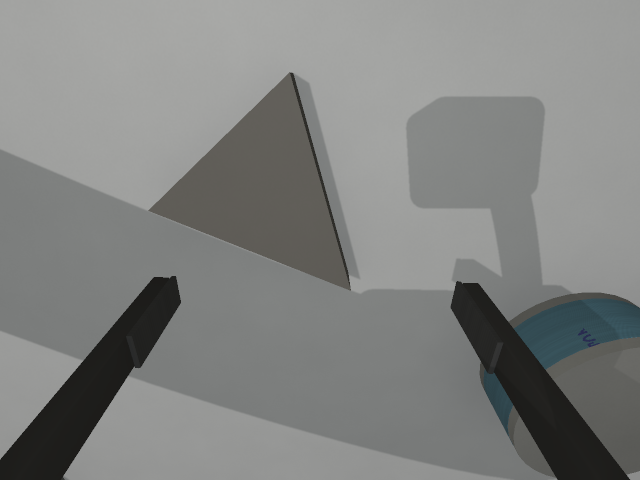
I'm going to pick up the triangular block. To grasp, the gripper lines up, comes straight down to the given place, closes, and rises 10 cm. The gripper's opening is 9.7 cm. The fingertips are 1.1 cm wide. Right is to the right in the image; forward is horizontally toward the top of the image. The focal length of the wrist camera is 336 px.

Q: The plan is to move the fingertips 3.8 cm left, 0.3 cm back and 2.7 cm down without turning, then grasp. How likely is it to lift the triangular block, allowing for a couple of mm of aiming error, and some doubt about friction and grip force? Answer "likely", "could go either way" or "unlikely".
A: unlikely
